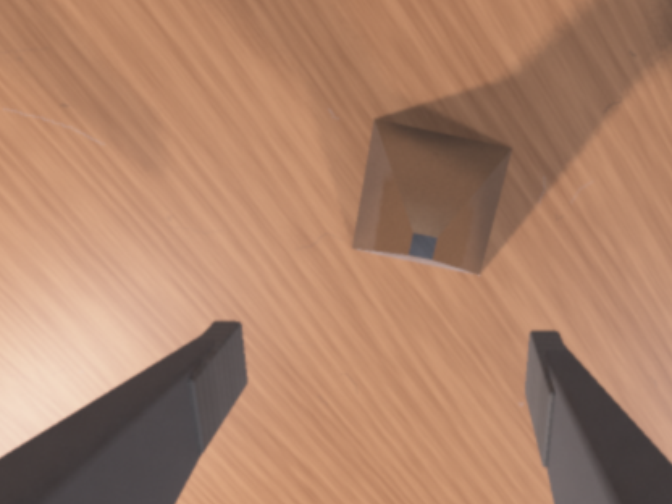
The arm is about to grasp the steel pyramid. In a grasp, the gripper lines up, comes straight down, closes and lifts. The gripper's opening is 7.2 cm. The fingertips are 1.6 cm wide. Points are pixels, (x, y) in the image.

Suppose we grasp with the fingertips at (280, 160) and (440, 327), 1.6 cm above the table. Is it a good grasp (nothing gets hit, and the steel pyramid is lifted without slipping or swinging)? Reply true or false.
false
